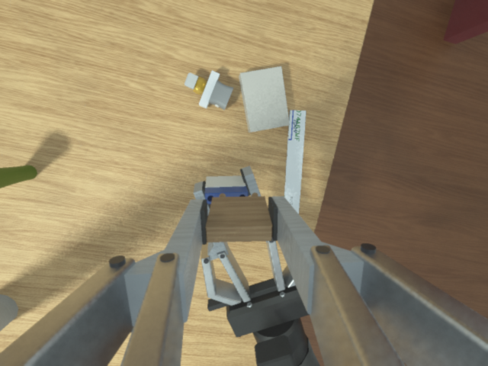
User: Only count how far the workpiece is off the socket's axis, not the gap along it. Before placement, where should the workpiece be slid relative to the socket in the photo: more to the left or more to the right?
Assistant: It should be slid more to the left.
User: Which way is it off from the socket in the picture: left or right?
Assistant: Right
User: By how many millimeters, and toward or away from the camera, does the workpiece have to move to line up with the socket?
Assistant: 1.4 mm away from the camera.
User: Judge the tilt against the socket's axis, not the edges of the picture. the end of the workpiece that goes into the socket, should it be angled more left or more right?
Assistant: left
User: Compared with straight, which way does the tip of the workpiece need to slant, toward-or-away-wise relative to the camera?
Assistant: Away from the camera
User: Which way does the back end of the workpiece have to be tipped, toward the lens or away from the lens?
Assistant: Toward the lens
